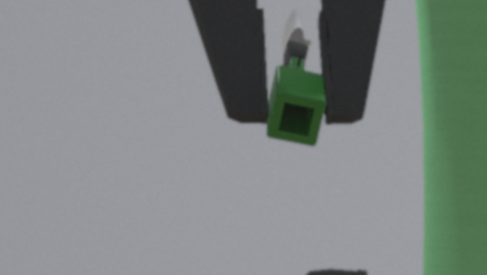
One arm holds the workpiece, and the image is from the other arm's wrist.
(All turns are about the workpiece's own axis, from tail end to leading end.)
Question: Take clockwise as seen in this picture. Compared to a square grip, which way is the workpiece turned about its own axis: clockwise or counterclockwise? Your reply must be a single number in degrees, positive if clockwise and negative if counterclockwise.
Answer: +10
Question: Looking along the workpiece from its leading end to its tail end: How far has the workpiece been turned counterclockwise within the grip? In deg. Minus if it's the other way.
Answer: -10
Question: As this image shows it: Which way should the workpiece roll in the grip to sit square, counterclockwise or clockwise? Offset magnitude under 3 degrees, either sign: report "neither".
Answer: Counterclockwise
